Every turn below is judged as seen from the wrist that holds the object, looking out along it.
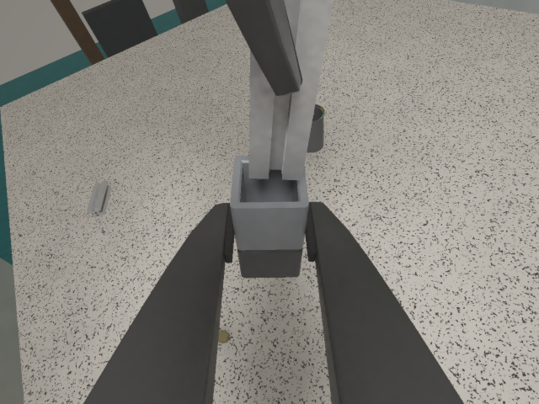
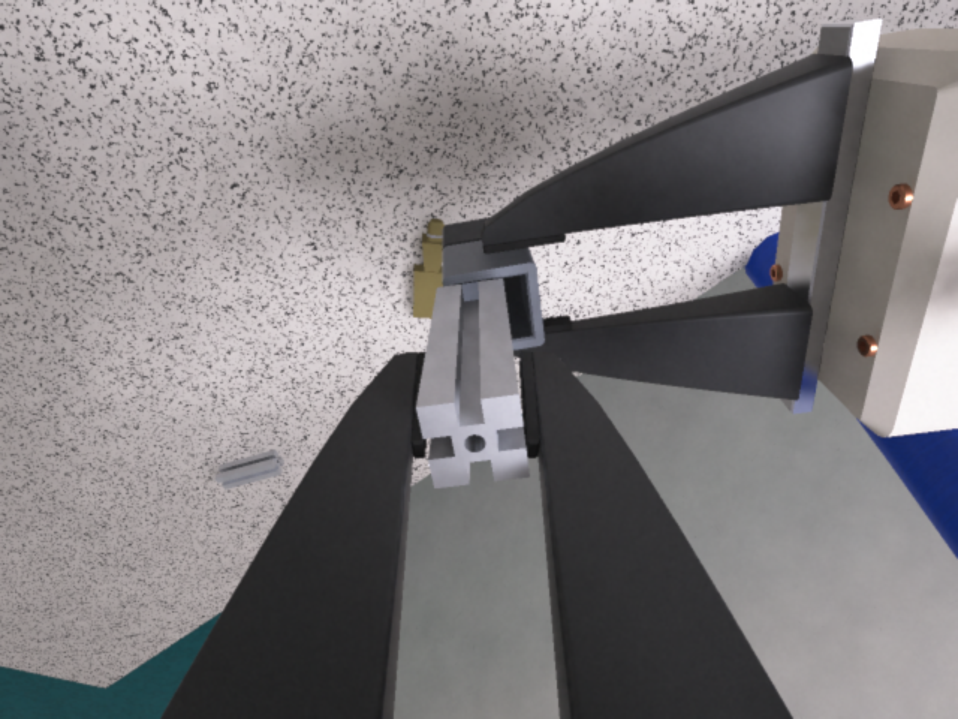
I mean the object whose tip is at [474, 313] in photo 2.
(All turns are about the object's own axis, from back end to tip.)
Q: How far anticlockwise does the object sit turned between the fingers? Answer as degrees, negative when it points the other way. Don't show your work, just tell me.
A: 8
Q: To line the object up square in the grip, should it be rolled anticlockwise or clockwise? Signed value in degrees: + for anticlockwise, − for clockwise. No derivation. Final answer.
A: -8
